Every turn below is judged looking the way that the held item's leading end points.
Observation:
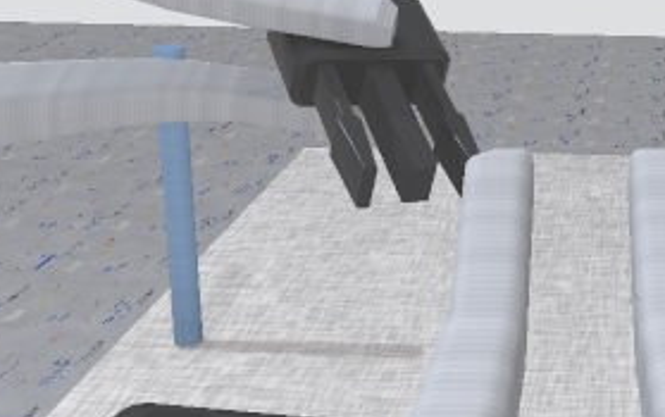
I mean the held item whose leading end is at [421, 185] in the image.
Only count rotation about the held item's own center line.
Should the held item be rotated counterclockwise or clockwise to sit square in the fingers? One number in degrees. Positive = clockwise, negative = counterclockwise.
5
